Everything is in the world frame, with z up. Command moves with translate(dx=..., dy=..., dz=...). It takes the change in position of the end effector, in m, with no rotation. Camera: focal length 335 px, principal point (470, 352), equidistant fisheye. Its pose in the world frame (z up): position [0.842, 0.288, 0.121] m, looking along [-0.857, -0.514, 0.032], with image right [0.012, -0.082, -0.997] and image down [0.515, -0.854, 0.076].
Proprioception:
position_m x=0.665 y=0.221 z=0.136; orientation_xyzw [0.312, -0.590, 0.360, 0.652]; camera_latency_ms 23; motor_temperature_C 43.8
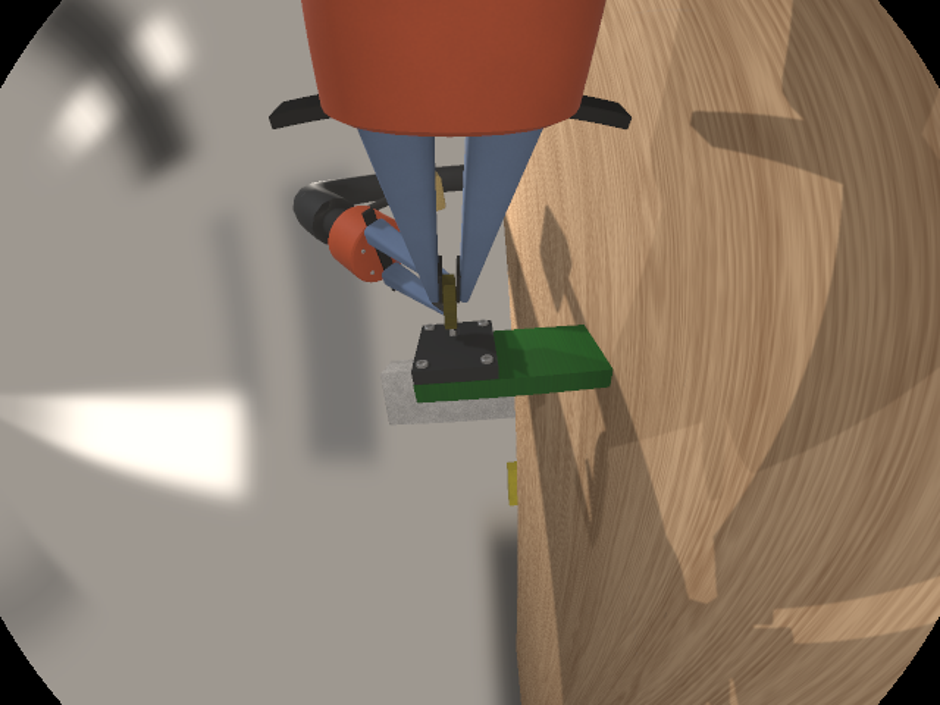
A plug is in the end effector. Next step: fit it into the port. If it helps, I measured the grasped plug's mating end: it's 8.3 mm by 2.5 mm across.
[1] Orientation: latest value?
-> [0.312, -0.590, 0.360, 0.652]
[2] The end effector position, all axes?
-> x=0.665 y=0.221 z=0.136
